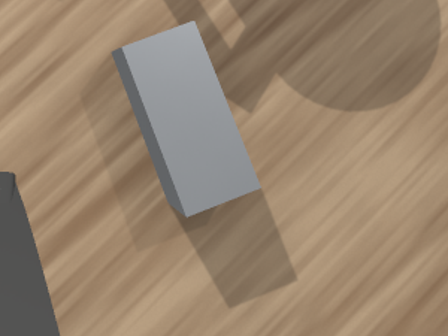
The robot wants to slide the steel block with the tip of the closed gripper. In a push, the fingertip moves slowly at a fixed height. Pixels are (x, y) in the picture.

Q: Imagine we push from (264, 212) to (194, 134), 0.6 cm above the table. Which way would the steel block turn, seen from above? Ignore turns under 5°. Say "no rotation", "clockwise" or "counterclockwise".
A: no rotation
